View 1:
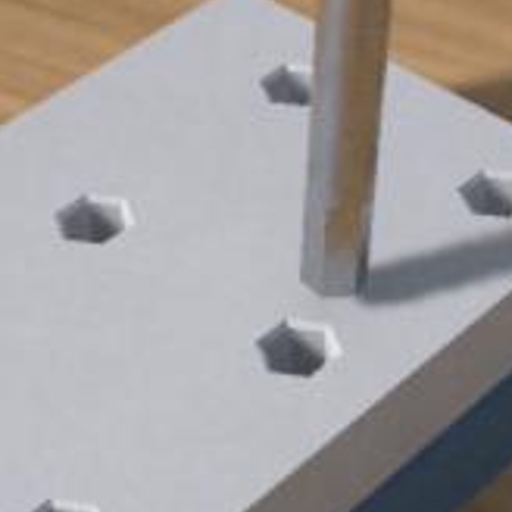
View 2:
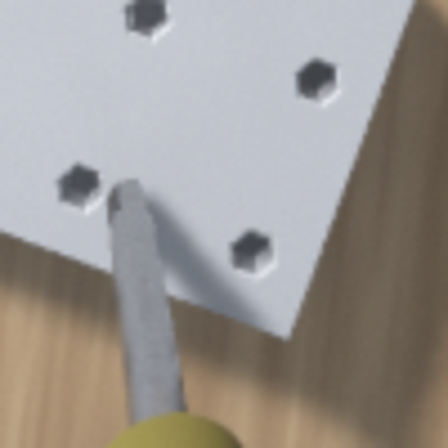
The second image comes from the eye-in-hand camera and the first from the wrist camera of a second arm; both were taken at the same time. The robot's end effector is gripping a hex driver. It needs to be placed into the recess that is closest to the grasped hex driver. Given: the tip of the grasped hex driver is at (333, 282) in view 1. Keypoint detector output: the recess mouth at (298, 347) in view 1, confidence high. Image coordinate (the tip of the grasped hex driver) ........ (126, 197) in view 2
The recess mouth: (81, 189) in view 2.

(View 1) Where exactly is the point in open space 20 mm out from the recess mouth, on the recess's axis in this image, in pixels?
(283, 170)

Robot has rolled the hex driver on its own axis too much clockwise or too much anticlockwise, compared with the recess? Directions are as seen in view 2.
anticlockwise

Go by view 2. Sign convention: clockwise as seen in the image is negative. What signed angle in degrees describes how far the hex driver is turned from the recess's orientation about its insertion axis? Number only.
20.5

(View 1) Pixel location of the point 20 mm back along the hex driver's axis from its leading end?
(347, 90)

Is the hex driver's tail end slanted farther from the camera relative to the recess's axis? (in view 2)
Yes

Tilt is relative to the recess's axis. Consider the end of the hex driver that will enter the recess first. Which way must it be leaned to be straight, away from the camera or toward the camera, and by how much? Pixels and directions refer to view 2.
Away from the camera, 1.6°

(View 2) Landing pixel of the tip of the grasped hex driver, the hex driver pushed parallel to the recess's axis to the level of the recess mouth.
(127, 192)

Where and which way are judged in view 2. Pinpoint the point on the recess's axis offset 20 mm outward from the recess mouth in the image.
(62, 244)

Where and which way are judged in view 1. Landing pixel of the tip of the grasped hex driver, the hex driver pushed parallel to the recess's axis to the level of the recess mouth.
(334, 298)

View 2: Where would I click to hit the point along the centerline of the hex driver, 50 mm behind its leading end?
(156, 408)

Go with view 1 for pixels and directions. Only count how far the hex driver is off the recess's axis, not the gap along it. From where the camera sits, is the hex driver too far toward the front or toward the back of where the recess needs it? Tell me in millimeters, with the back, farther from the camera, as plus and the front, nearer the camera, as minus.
+5.9 mm

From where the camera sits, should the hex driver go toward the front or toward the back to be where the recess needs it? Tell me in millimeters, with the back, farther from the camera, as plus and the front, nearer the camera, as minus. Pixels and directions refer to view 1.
-5.9 mm
